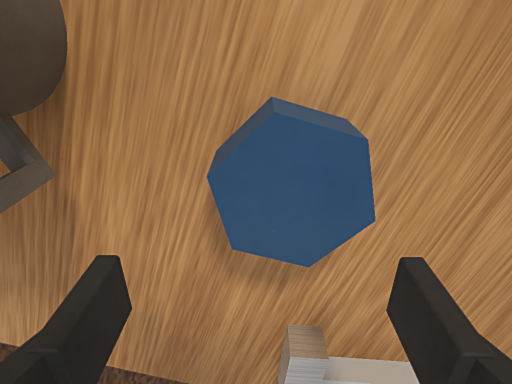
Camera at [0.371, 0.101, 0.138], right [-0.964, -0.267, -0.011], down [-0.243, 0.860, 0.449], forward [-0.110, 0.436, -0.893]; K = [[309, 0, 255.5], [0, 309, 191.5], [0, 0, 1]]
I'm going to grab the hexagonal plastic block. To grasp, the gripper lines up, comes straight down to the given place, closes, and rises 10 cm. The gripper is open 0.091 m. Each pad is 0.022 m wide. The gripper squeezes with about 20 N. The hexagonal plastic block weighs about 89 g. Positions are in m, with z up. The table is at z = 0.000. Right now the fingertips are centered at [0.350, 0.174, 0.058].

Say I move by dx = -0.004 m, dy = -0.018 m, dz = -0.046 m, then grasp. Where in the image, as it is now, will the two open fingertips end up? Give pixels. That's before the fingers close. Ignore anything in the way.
[177, 184] and [379, 184]

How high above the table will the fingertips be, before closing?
0.012 m

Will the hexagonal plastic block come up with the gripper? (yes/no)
yes

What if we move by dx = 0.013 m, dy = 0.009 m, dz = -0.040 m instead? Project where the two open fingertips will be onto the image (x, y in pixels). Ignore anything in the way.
[130, 230] and [325, 231]

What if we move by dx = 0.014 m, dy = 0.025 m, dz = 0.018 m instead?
[56, 370] and [339, 373]

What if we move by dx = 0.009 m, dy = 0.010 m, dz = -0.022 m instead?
[124, 258] and [341, 260]
